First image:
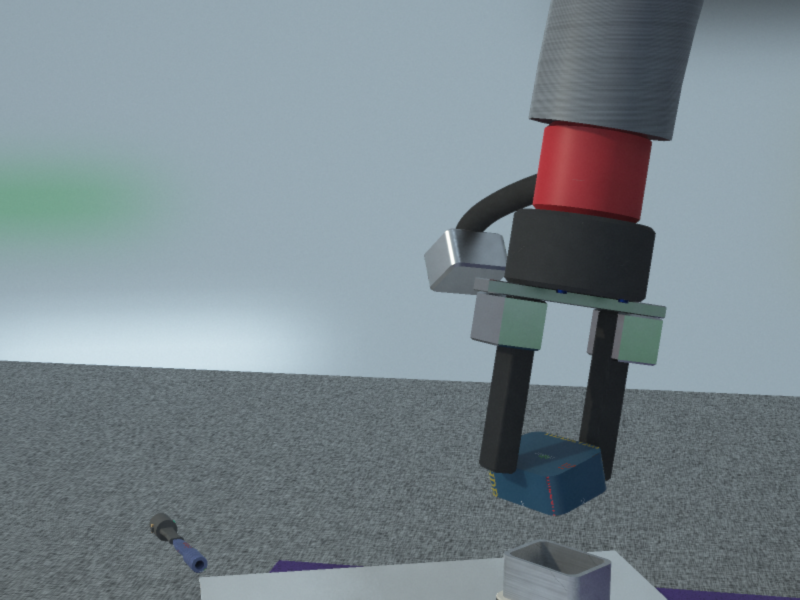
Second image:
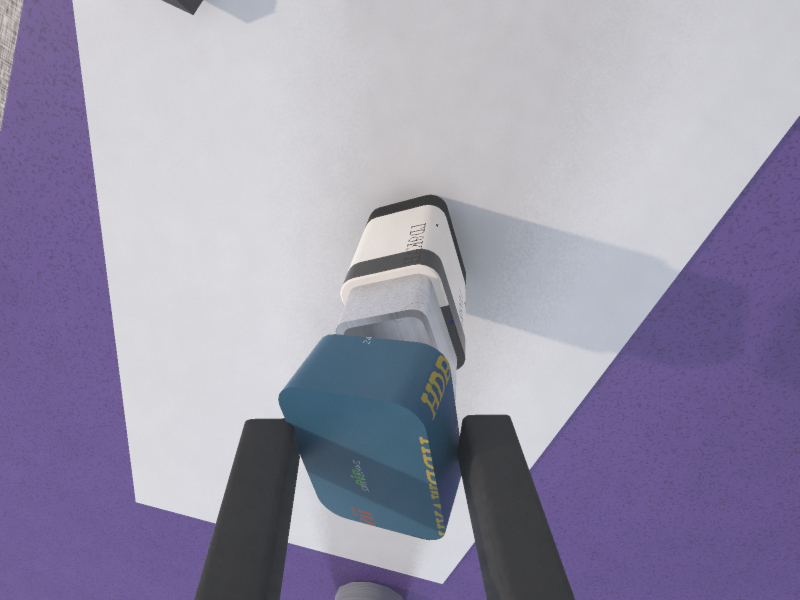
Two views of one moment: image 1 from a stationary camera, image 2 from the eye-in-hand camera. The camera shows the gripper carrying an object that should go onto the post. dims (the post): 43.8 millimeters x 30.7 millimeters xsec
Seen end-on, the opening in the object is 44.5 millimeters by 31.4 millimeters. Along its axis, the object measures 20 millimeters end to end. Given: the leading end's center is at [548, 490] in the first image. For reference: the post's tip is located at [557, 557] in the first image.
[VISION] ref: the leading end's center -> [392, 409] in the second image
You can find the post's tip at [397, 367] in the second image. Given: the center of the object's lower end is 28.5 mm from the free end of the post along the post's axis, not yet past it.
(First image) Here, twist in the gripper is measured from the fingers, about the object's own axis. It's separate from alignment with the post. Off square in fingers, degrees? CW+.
-12°
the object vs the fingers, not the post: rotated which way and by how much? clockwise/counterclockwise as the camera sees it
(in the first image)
counterclockwise, 12°
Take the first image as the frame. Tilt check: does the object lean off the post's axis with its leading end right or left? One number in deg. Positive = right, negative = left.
10
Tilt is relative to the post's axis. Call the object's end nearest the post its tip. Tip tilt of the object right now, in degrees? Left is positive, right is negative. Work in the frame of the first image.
-10°
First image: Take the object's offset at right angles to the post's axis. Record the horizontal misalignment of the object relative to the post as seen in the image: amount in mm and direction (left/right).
4.7 mm left
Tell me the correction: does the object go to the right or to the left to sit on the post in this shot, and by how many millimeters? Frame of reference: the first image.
To the right, 4.7 millimeters
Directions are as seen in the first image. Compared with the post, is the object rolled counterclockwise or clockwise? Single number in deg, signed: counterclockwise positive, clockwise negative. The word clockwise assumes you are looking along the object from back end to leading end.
-8
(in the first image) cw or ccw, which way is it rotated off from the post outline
cw
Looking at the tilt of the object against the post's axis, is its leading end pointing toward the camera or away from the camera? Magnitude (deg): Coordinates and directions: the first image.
Away, 8°
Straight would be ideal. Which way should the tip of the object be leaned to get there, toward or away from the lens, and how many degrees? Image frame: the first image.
Toward the lens, 8°
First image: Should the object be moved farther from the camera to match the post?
No
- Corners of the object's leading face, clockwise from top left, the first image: [486, 493], [540, 465], [613, 487], [557, 518]
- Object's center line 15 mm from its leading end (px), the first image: [543, 461]
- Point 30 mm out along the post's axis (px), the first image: [558, 495]
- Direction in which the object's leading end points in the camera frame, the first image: [0.19, 0.95, 0.25]
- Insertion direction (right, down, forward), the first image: [-0.01, 0.99, 0.14]
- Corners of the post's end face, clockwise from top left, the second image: [331, 324], [423, 306], [458, 406], [376, 416]
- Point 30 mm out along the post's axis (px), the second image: [384, 440]
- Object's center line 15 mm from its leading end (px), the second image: [371, 453]
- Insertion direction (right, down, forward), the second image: [0.13, -0.57, 0.81]
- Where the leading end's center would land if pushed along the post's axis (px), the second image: [404, 341]
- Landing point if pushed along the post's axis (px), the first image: [547, 548]
